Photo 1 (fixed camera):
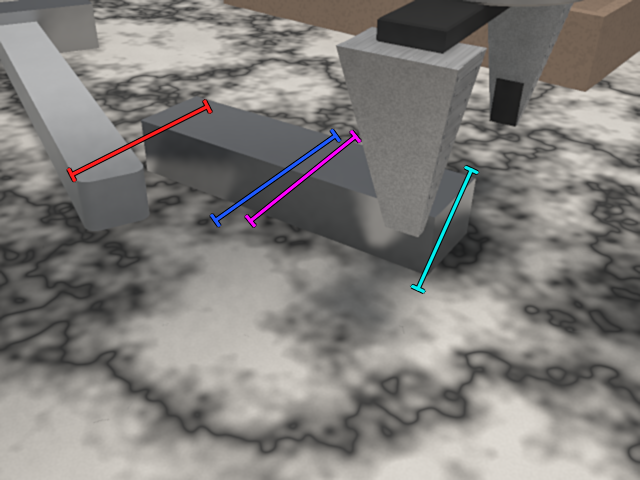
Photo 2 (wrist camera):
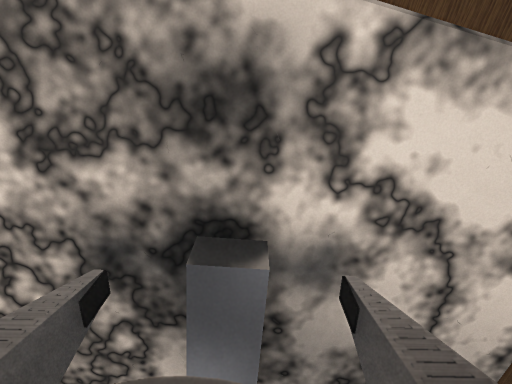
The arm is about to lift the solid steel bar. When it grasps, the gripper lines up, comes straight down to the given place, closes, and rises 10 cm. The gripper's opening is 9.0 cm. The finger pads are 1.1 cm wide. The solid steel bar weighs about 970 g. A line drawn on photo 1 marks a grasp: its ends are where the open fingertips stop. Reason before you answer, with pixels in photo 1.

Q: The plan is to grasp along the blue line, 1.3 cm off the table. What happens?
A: Open fingertips: [215, 220] and [335, 135]
Way in: clear.
The fingers overlap it by 1.2 cm from their tips.
Width at the pads: 3.5 cm
Once gripped, the pads press on it head-on.
Weight: about 970 g
Center of mass: [296, 174], 0.5 cm horizontally from the middle of where it's gripped
The pads can hold that.
Answer: It's held firmly, and lifts cleanly.
